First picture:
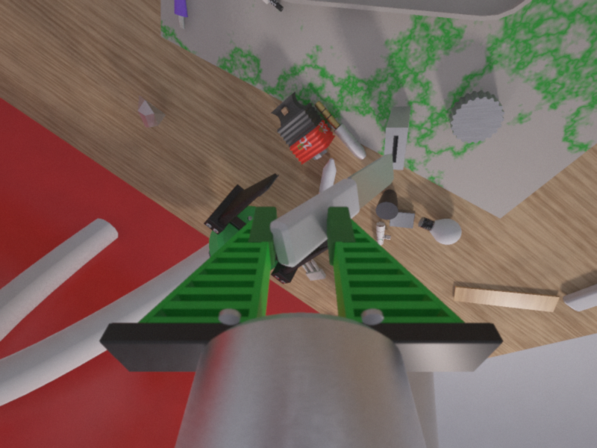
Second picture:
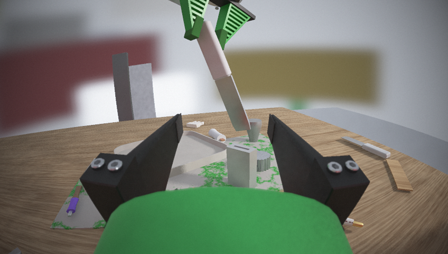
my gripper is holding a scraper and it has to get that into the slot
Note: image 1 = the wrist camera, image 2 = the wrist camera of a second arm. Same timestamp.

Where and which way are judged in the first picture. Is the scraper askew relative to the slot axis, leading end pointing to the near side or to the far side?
Far side

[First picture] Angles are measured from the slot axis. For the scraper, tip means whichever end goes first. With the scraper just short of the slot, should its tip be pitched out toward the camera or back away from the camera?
Out toward the camera

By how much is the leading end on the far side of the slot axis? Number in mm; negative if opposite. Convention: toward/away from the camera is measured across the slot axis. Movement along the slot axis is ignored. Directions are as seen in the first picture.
3

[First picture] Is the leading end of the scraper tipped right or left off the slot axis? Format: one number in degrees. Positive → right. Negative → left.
17

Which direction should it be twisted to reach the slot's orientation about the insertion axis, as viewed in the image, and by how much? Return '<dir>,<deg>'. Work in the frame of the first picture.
clockwise,11

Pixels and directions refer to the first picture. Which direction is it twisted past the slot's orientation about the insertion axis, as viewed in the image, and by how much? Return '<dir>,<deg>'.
counterclockwise,11

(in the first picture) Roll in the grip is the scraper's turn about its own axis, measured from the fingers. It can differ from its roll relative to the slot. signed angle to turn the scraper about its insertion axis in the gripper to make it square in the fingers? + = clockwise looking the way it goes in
+13°

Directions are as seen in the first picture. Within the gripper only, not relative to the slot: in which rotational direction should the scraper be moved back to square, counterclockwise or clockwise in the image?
Clockwise
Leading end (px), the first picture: [392, 166]
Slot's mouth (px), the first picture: [394, 149]
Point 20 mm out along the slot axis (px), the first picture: [392, 161]
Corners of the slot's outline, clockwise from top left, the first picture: [393, 135], [398, 135], [396, 162], [391, 162]
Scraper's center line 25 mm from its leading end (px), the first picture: [378, 176]
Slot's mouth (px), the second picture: [241, 147]
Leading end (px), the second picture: [243, 130]
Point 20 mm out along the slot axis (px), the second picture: [240, 131]
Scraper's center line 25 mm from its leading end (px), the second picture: [235, 110]
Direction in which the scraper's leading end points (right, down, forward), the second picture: [0.37, 0.87, 0.33]
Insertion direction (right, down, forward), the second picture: [0.05, 0.97, 0.26]
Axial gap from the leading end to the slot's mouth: 21 mm
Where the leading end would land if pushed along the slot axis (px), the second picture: [243, 148]
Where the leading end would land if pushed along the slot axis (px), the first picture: [394, 153]

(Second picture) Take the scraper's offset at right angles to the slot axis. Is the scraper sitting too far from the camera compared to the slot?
No

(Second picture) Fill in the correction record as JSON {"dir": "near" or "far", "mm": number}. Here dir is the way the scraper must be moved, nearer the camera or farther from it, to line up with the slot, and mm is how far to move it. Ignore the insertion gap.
{"dir": "far", "mm": 2}

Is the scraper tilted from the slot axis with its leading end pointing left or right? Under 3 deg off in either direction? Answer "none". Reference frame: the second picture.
Right

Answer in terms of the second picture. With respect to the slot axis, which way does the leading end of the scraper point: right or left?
Right
